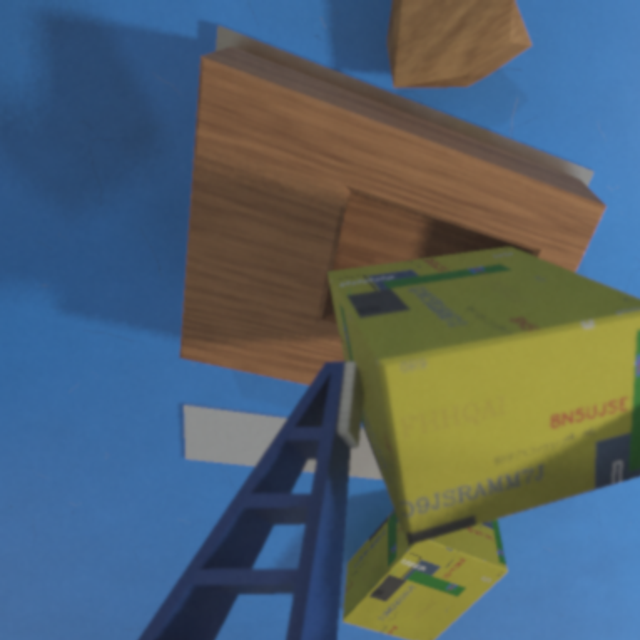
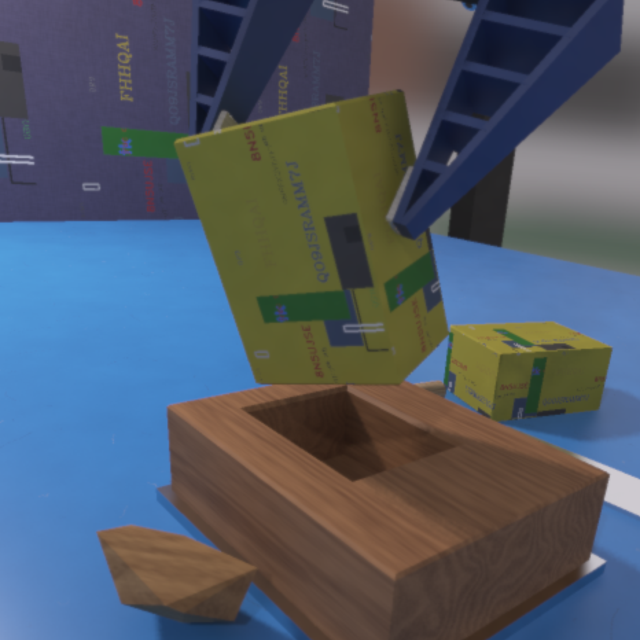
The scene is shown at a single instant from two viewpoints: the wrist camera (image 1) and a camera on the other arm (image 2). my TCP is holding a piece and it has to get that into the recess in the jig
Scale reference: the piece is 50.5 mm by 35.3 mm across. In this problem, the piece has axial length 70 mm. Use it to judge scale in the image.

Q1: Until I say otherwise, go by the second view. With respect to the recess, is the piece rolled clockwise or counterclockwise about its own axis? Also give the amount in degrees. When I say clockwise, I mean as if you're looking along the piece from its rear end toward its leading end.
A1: counterclockwise, 21°
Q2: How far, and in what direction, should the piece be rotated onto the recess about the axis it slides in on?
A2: 21 degrees clockwise
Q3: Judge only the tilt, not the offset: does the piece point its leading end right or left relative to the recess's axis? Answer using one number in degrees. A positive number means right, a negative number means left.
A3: 17
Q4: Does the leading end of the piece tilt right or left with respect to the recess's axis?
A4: right
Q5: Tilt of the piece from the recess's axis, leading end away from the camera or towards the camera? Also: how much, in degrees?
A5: away, 3°
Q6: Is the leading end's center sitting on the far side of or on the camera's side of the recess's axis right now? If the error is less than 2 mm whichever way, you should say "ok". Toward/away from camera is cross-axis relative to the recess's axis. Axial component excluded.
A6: ok
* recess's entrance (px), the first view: [426, 287]
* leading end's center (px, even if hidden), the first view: [430, 321]
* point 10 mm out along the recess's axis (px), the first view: [428, 301]
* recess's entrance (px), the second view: [349, 425]
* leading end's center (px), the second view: [354, 360]
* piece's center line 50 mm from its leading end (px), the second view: [310, 194]
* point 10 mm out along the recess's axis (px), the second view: [351, 396]
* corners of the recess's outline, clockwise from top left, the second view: [245, 408], [347, 386], [458, 443], [353, 478]
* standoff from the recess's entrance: 0.0220 m
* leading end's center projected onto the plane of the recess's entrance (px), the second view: [350, 425]
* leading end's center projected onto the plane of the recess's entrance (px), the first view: [426, 288]
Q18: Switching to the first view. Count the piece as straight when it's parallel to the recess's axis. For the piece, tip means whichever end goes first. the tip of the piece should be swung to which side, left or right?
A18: right
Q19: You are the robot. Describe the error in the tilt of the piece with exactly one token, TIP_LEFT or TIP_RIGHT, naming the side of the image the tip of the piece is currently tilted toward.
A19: TIP_LEFT
